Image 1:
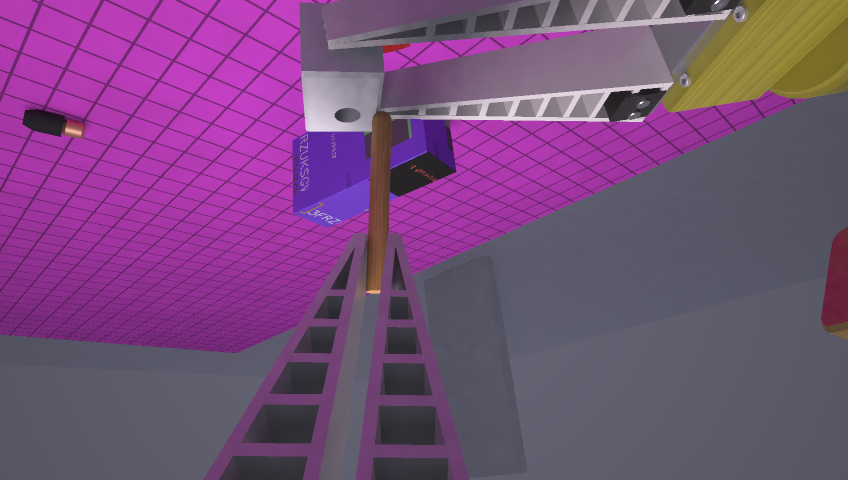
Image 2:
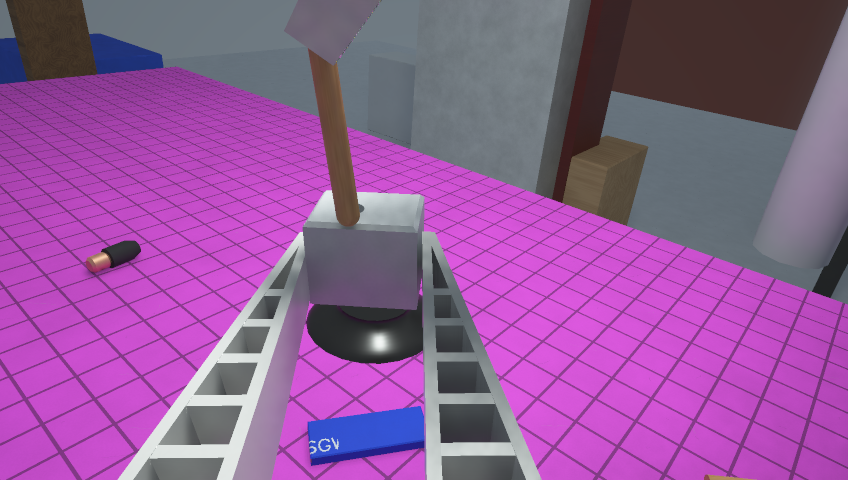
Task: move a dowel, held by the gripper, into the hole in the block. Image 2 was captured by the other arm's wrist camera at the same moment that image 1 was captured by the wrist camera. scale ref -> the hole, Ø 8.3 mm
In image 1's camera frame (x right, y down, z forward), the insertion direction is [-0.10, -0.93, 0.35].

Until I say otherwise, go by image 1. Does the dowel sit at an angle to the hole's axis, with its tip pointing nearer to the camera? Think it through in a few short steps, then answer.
If it were straight, the dowel would be seen about 56° from end-on
It's seen about 63° from end-on
Its rear end leans 63 - 56 = 7° further from the camera, so its tip points nearer to the camera
Answer: Yes
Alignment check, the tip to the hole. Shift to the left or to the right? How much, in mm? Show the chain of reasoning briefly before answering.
Tip at (382, 112), hole at (347, 115)
Gap along the axis ≈ 0.2 mm
Pushed straight in, it lands at (382, 111)
Its miss has a component of 34.8 px to the right
Scale that way ≈ 3.12 px/mm
Offset = 34.8 / 3.12 = 11.2 mm
Answer: Left, 11.2 mm
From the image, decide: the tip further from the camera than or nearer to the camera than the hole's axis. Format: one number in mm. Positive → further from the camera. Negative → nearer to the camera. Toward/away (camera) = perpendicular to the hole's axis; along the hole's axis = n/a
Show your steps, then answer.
Image 1: tip at (382, 112), hole at (347, 115)
Image 2: tip at (349, 225), hole at (349, 208)
Let g be the gap along the axis, d the offset away from image 1's camera, and s the offset to the right in image 1
s ≈ 11.2 mm
In image 1 it looks -0.7 mm out along the axis: 0.83 g + 0.55 d - 0.02 s = -0.7
In image 2 it looks -0.2 mm across the axis (right is positive): -0.99 d - 0.13 s = -0.2
Solving: g = 0.3 mm, d = -1.3 mm
Answer: -1.3
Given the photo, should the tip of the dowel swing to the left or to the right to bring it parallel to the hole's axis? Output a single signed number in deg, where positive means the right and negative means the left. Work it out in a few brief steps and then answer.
Tip at (382, 112)
50 mm back along its center line: (377, 264)
If it were straight, that would be at (394, 259)
The difference has a component of 16.9 px to the left
At about 3.41 px/mm, that's 16.9 / 3.41 = 5.0 mm
Its rear end leans asin(5.0 / 50) = 6° that way, so its tip points to the right
Answer: -6
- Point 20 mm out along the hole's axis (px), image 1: (350, 170)
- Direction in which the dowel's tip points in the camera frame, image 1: [0.01, -0.97, 0.25]
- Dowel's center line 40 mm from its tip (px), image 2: (324, 68)
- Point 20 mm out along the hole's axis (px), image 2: (345, 140)
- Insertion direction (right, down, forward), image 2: [-0.01, 0.88, 0.47]
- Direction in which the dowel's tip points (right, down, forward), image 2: [0.10, 0.92, 0.38]
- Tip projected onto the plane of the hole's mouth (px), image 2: (349, 226)
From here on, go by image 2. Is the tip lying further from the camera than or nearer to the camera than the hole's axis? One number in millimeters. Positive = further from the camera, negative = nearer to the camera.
-11.2
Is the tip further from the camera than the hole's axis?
No
